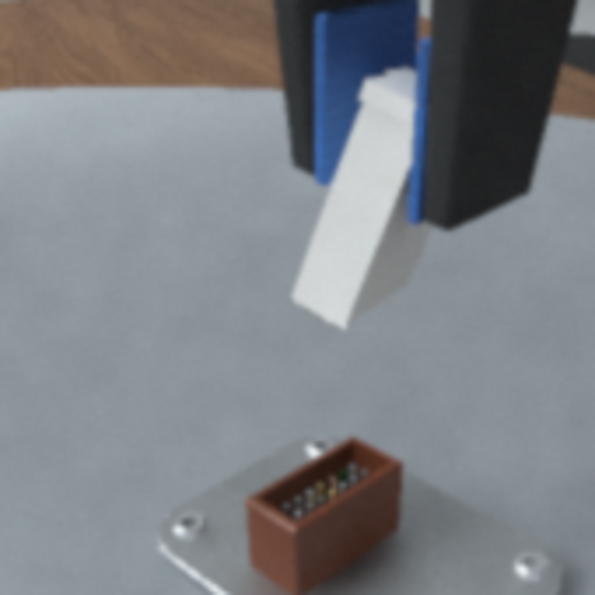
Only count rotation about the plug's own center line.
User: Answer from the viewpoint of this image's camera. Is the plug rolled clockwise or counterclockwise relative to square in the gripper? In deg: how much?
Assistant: 16.3° counterclockwise
